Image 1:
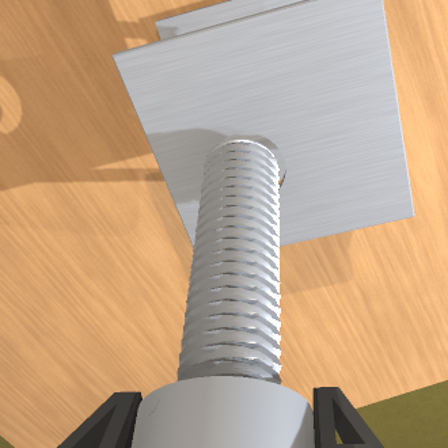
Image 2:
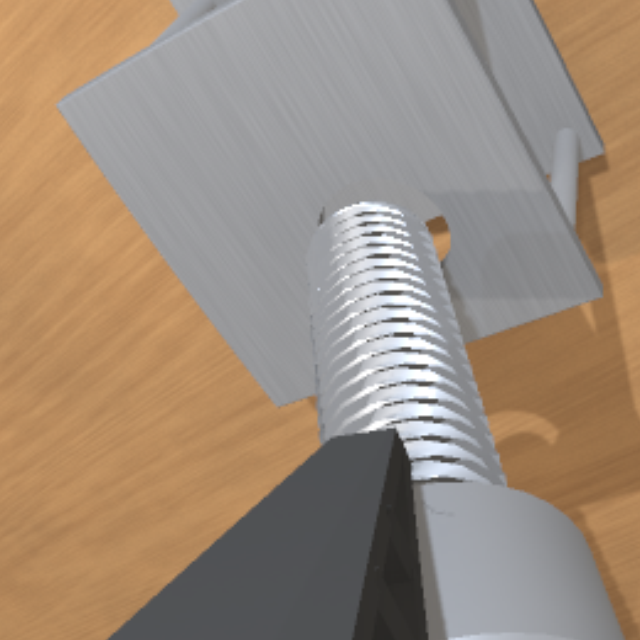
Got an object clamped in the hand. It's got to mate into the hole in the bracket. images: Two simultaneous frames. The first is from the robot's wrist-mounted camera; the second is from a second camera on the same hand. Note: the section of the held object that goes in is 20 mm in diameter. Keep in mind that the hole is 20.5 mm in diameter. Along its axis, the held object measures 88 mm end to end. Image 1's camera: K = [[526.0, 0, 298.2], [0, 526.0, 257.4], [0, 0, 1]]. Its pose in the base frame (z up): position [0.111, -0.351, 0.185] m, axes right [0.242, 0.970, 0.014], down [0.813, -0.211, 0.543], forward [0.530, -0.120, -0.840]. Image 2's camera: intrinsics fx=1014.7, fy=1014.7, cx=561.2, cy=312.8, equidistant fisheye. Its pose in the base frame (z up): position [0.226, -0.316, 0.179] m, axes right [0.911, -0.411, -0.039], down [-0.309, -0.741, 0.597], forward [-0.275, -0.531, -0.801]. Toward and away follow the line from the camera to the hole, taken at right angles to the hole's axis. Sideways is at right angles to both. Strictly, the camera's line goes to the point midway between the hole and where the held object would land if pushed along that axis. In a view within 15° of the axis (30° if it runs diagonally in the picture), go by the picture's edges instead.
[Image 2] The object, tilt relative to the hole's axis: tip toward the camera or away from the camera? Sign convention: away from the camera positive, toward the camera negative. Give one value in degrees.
10
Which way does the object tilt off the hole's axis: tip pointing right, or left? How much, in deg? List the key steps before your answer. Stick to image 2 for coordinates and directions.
Tip at (370, 257)
50 mm back along its center line: (411, 474)
If it were straight, that would be at (290, 503)
The difference has a component of 105.5 px right
At about 8.96 px/mm, that's 105.5 / 8.96 = 11.8 mm
Its tail end leans asin(11.8 / 50) = 14° that way, so its tip points left
Answer: Left, 14°
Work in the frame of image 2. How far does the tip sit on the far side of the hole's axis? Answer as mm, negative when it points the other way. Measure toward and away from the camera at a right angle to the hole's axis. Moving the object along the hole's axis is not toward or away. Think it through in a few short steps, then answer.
Image 2: tip at (370, 257), hole at (383, 237)
Image 1: tip at (241, 167), hole at (248, 169)
Let g be the gap along the axis, d the offset away from image 2's camera, and s the offset to the right in image 2
s ≈ -0.9 mm
In image 2 it looks 3.3 mm out along the axis: 0.57 g + 0.82 d = 3.3
In image 1 it looks -1.7 mm across the axis (right is positive): -0.94 d - 0.35 s = -1.7
Solving: g = 2.7 mm, d = 2.1 mm
Answer: 2.1
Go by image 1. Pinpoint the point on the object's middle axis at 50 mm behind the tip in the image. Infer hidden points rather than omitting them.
(232, 327)
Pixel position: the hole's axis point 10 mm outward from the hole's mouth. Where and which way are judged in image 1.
(245, 185)
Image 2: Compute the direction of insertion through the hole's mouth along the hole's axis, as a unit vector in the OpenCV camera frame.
[0.04, -0.60, 0.80]
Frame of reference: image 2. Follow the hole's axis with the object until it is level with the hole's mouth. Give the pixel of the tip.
(374, 247)
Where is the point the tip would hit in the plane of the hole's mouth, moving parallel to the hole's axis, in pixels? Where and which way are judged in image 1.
(242, 162)
